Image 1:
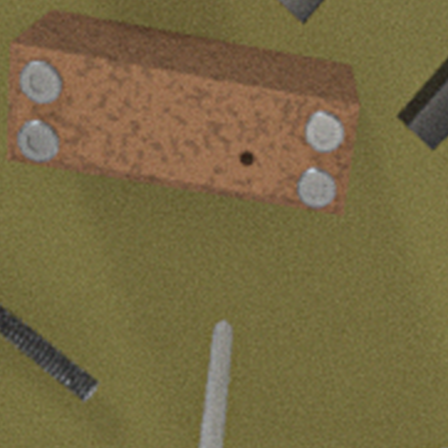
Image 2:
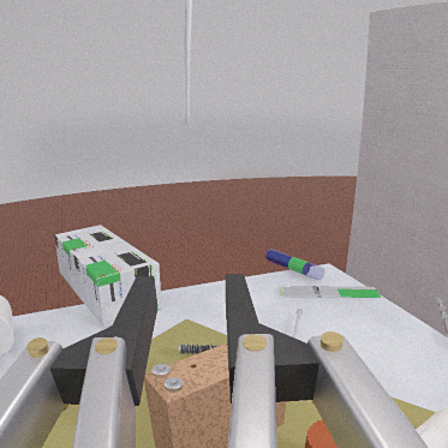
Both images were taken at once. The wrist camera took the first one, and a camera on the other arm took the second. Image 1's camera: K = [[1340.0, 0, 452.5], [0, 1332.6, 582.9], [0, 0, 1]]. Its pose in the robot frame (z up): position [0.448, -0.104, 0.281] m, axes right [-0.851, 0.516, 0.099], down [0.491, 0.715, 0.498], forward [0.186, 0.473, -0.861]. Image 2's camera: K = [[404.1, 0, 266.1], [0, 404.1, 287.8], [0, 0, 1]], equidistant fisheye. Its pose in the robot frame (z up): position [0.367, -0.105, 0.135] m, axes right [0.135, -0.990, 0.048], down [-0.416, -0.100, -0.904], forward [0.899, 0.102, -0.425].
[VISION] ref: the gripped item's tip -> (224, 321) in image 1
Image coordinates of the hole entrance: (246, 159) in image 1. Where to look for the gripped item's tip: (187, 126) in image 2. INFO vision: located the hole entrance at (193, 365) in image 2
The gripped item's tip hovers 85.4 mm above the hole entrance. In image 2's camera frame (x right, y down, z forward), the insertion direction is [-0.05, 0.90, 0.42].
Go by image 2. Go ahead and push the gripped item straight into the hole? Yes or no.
Yes. It's lined up and straight, so slide it straight in.
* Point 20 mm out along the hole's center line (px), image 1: (242, 188)
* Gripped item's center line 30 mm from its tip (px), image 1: (212, 429)
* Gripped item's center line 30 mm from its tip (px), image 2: (188, 28)
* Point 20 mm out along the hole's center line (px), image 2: (190, 319)
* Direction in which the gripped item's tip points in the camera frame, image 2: [-0.02, 0.91, 0.42]
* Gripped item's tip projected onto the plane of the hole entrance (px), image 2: (193, 366)
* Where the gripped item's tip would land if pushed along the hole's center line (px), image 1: (248, 157)
